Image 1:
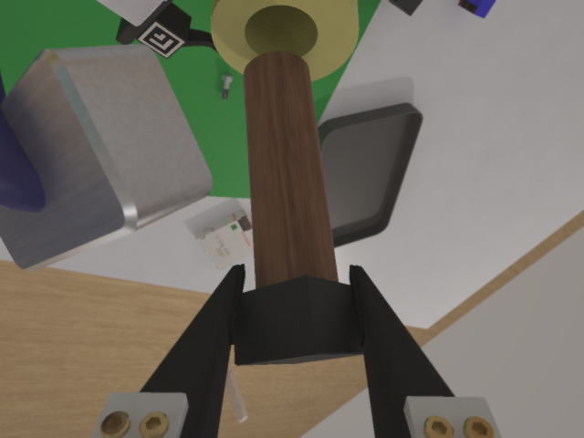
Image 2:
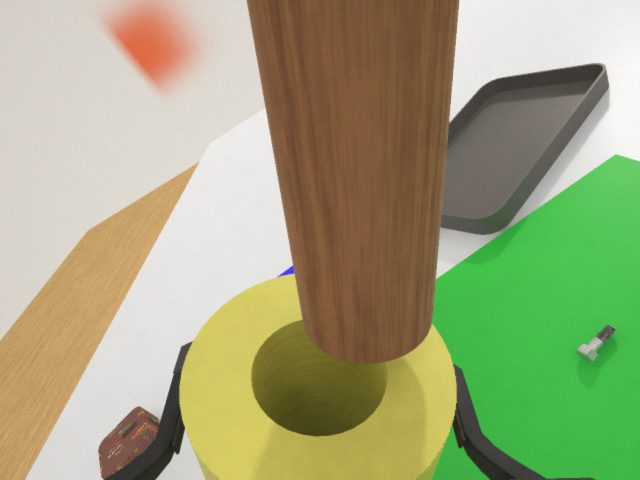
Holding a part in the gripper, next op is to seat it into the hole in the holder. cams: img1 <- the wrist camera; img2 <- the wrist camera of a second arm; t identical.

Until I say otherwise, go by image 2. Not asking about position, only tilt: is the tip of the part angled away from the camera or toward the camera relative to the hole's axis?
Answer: Toward
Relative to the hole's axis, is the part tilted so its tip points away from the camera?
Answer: No
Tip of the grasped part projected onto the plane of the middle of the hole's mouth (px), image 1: [277, 58]
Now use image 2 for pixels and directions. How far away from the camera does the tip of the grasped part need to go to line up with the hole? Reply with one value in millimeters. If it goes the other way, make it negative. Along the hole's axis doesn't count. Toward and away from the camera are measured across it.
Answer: -10
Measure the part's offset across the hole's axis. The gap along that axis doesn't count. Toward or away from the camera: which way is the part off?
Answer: Away from the camera
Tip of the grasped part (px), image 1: [276, 76]
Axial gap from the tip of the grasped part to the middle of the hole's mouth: 10 mm
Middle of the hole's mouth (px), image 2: [319, 369]
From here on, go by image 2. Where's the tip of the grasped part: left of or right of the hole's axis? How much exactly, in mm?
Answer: Right, 10 mm
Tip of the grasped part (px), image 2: [366, 310]
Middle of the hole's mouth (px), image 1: [281, 35]
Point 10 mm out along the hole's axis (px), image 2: [318, 342]
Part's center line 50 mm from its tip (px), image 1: [286, 172]
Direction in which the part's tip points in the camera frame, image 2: [0.10, 0.81, 0.58]
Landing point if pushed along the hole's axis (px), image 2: [363, 337]
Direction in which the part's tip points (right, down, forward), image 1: [-0.09, -0.92, 0.38]
